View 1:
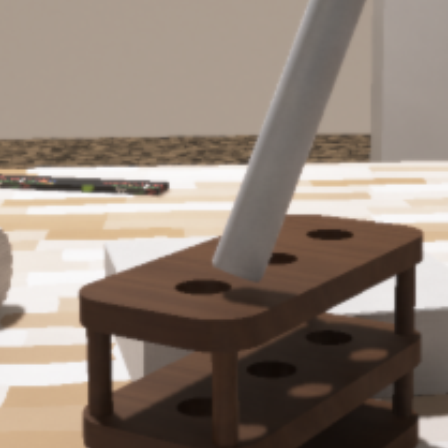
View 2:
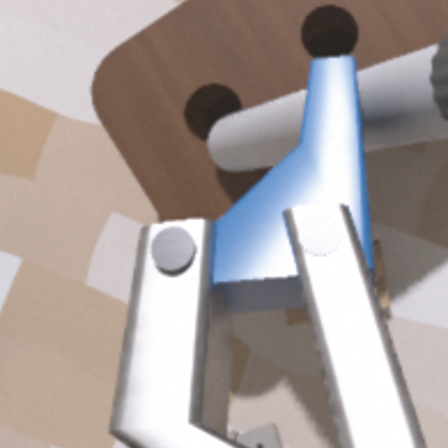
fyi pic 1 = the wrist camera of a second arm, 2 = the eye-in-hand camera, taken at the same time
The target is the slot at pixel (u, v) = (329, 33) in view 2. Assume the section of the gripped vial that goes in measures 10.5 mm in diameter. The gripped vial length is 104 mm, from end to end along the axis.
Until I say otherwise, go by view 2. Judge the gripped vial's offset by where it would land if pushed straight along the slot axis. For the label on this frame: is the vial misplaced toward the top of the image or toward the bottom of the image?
Bottom

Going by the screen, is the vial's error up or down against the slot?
The error is down on the screen.

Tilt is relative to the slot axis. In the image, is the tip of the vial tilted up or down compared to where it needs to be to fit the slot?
down

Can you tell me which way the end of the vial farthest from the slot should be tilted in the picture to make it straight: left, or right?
Left

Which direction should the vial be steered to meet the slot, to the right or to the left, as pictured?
It should be steered to the right.

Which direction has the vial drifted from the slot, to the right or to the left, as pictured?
It has drifted to the left.
